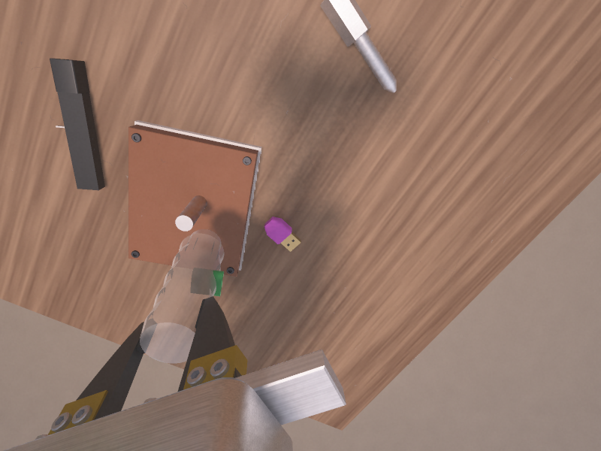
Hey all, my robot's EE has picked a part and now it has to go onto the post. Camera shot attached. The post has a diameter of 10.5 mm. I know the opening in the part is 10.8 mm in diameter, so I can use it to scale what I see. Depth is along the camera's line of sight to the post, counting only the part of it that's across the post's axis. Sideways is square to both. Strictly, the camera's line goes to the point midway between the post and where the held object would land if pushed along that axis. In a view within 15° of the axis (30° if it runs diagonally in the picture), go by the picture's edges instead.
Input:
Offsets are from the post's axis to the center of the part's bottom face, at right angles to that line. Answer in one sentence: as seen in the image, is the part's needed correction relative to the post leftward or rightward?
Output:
Its needed correction is leftward.

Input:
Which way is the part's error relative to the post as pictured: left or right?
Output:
Right

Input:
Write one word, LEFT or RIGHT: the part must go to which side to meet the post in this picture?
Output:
LEFT

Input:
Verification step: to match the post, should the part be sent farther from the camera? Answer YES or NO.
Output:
NO

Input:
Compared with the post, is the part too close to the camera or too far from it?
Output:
Too far

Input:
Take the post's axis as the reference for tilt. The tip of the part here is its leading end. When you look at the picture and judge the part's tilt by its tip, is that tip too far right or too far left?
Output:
The tip is too far left.
